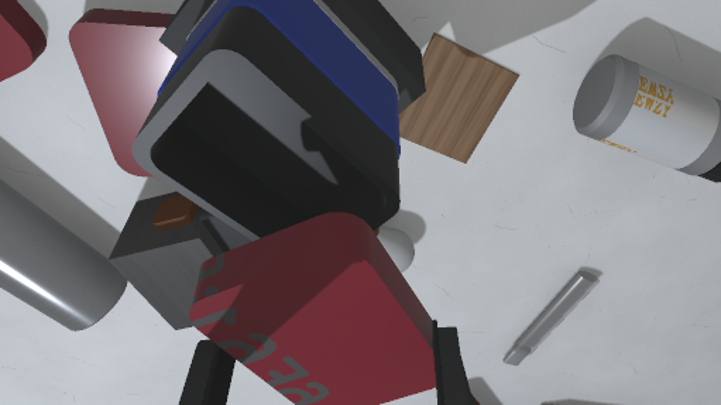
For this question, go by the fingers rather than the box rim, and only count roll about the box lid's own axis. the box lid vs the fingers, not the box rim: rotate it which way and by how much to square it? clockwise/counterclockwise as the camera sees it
clockwise, 21°

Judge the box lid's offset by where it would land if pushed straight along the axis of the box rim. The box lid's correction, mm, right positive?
-18.5 mm

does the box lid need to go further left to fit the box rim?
yes

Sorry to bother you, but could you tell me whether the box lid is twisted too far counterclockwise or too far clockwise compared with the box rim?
Clockwise

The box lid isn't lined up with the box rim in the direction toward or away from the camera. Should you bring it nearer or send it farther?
Nearer

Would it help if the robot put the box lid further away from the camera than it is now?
No

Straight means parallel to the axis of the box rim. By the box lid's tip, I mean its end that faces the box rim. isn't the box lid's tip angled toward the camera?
yes

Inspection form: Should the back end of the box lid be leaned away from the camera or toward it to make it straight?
The back end should be leaned 2° toward the camera.

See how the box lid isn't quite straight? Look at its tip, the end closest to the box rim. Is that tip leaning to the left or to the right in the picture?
Left

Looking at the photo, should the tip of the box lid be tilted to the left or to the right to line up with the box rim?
To the right.
